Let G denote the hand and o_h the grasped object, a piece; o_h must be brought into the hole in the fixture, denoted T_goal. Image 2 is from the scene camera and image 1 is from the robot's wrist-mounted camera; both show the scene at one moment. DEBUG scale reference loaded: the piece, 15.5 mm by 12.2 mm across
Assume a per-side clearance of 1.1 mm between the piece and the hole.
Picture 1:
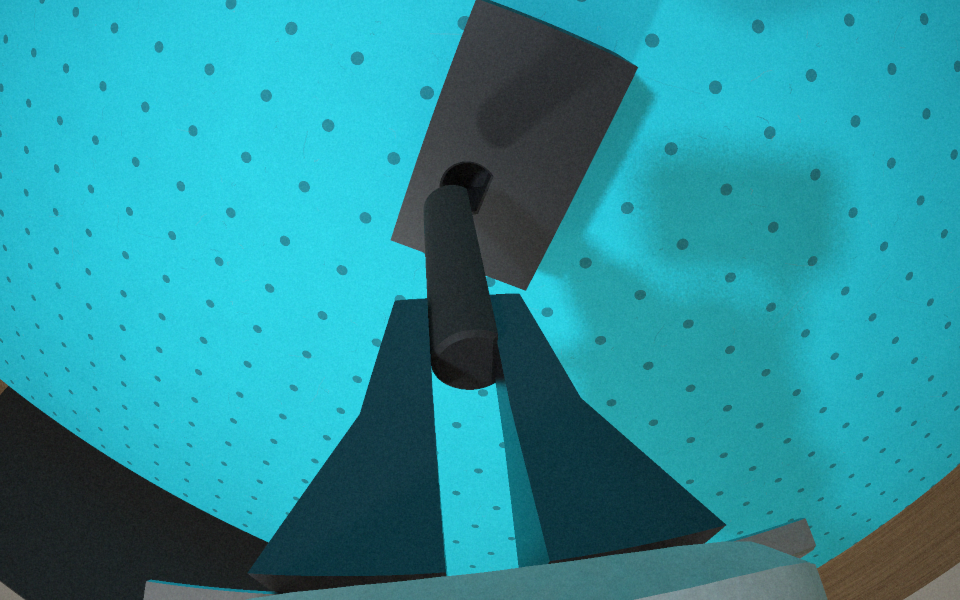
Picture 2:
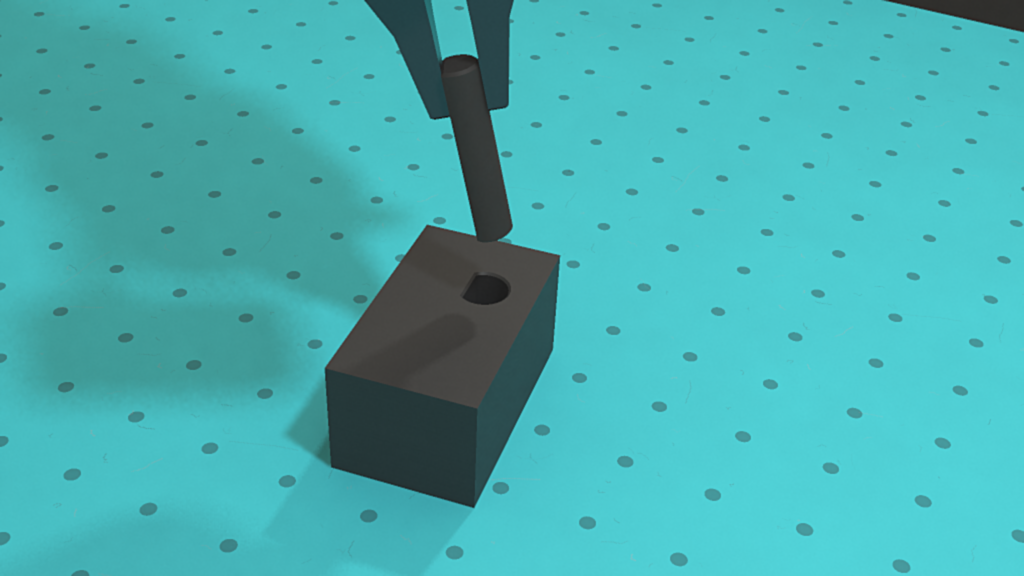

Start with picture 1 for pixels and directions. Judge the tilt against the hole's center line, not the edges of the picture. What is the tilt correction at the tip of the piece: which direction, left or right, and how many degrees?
Right, 13°

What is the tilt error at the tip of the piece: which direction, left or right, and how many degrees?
Left, 13°

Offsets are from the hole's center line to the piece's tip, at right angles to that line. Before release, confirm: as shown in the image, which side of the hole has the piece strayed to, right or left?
Left

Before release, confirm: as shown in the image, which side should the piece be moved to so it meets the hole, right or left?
Right

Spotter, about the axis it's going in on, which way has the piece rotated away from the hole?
Counterclockwise

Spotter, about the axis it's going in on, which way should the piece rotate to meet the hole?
Clockwise

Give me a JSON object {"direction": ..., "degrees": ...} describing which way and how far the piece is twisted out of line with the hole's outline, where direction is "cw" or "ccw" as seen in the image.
{"direction": "ccw", "degrees": 20}

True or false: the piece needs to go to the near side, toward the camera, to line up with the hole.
False
